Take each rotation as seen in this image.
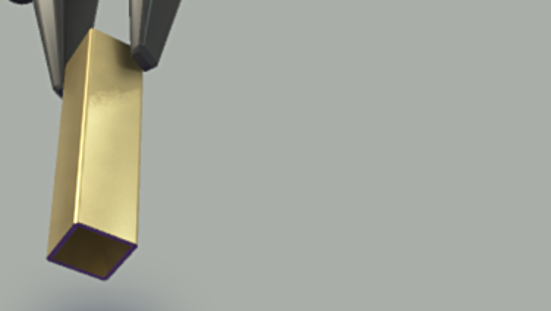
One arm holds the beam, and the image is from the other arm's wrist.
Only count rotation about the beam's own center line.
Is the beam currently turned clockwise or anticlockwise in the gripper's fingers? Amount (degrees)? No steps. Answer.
Anticlockwise, 27.9 deg
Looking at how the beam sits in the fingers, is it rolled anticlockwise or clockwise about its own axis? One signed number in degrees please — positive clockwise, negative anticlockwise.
-27.9
